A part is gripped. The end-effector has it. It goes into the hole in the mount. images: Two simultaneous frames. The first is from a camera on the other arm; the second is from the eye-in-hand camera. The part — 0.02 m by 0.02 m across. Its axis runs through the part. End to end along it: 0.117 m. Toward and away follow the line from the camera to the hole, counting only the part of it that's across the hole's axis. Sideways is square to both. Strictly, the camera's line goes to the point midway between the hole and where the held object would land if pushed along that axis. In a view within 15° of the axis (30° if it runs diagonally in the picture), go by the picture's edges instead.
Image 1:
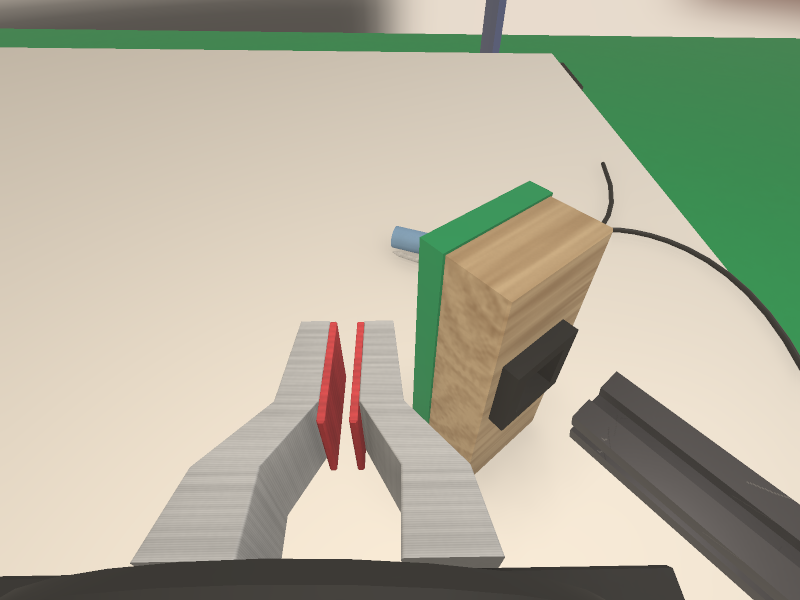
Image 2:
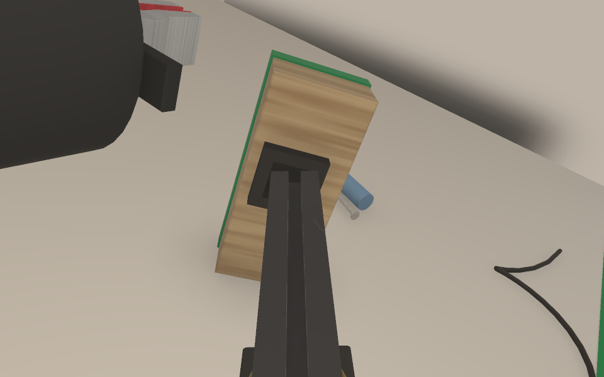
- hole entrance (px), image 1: [539, 381]
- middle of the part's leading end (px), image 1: [591, 405]
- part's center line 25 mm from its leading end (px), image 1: [666, 465]
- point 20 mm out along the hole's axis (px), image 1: [588, 421]
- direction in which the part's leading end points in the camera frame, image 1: [-0.61, -0.54, 0.57]
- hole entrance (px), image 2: [287, 184]
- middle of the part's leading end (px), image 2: [294, 191]
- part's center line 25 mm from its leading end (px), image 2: [295, 222]
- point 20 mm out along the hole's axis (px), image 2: [289, 207]
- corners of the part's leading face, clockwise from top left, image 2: [271, 171], [317, 170], [317, 210], [272, 211]
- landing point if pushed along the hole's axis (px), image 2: [293, 171]
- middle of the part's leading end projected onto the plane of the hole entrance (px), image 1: [544, 368]
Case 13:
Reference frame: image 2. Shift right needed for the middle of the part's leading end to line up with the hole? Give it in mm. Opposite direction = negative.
-3
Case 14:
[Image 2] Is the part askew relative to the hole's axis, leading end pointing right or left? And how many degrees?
right, 2°
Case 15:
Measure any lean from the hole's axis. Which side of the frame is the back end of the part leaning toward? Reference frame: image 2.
Left
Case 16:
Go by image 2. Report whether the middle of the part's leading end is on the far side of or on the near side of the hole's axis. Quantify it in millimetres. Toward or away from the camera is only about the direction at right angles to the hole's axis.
near side, 7 mm
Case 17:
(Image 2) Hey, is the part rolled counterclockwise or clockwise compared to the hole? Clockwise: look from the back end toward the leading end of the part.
counterclockwise
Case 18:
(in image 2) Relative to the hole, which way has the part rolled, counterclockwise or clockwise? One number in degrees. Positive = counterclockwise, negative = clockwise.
+18
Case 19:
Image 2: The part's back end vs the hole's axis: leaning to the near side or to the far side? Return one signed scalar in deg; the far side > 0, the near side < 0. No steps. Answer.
-2
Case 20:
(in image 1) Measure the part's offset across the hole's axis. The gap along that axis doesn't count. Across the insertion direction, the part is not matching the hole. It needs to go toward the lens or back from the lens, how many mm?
Back from the lens, 6 mm.
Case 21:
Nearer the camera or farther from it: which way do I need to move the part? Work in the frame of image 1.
Farther from it.
